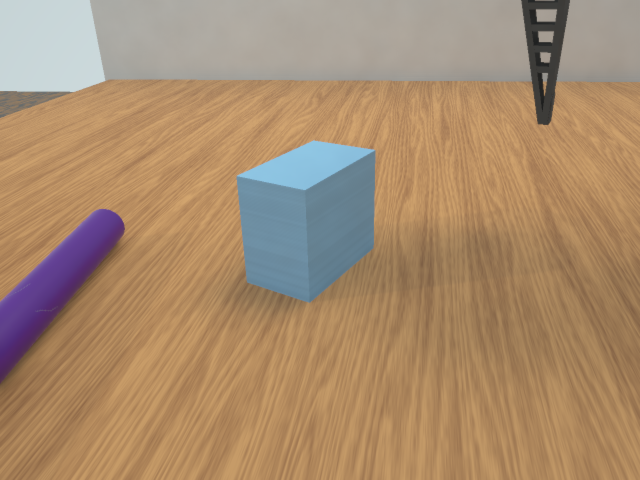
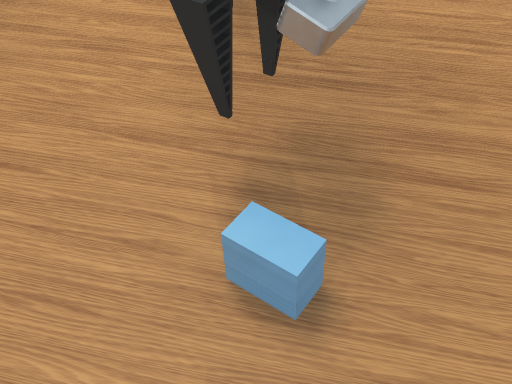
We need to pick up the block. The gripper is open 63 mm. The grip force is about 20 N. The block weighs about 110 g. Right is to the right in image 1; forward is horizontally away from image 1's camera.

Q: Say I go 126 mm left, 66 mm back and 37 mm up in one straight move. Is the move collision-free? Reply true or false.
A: true
